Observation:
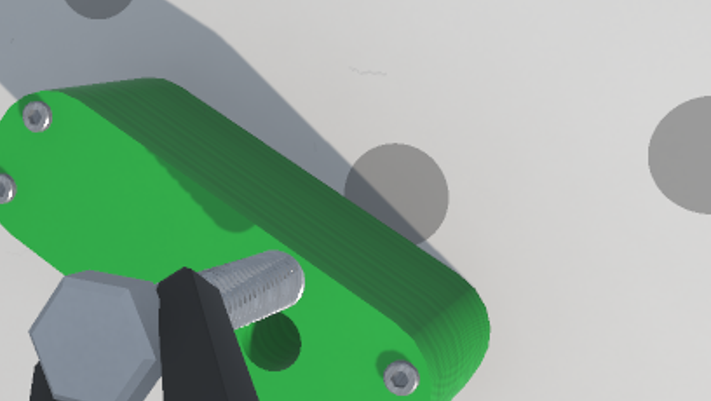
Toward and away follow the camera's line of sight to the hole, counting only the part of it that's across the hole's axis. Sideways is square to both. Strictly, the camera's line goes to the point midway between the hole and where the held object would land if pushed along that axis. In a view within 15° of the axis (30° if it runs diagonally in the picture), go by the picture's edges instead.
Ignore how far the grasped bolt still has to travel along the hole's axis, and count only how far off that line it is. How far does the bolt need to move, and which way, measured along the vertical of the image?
6.5 mm toward the bottom

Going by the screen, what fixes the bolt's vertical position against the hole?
Bring it lower

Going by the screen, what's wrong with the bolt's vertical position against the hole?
It's high

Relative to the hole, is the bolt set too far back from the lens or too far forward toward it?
Too far forward toward the lens, 8.6 mm.

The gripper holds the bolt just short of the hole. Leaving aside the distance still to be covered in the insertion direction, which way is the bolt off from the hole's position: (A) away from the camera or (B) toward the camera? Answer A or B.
B

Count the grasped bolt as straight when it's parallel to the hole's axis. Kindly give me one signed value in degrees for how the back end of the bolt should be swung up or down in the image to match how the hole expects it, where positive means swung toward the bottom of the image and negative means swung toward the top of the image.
+3°

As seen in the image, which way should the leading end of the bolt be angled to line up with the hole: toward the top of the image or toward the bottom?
top

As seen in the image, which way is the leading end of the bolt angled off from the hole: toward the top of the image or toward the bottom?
bottom
